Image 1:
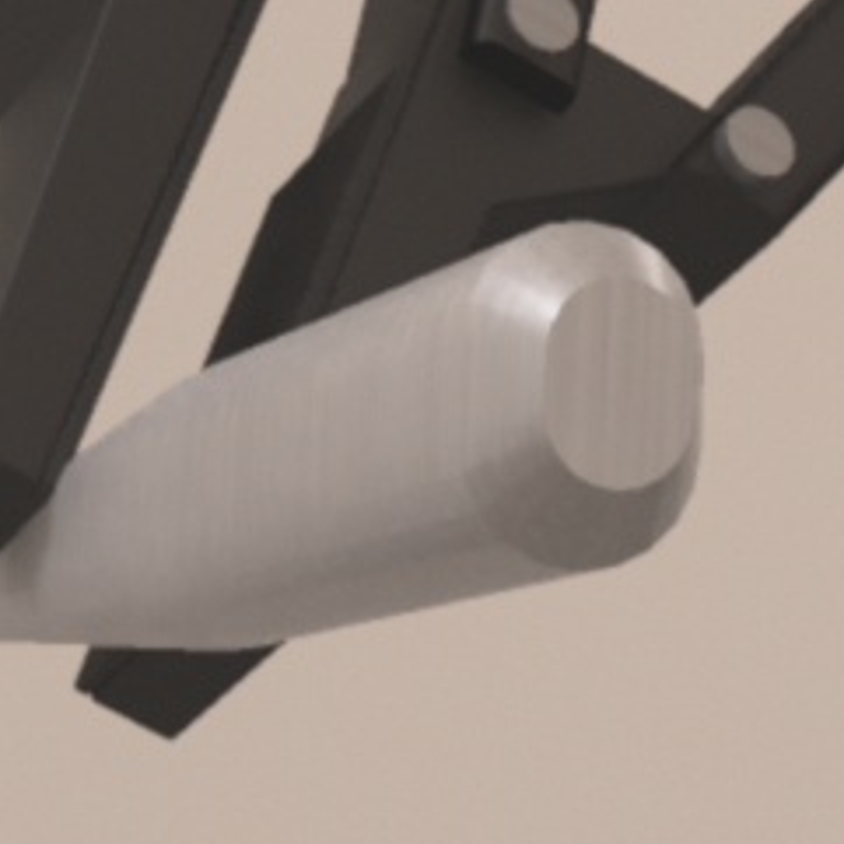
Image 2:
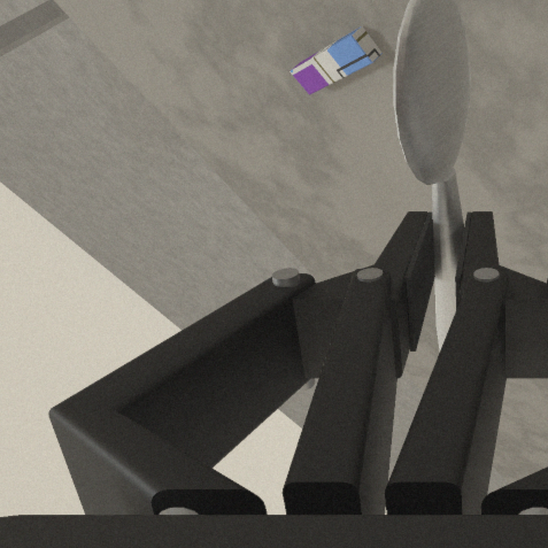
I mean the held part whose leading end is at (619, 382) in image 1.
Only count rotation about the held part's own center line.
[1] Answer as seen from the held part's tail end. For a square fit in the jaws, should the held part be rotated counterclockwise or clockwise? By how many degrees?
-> counterclockwise, 24°
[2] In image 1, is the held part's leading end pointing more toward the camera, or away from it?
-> toward
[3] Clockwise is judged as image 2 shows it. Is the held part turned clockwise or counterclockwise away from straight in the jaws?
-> clockwise
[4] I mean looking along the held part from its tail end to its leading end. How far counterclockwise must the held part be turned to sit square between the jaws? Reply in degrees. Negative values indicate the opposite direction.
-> 24
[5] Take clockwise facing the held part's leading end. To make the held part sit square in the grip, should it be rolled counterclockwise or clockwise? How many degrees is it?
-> clockwise, 24°
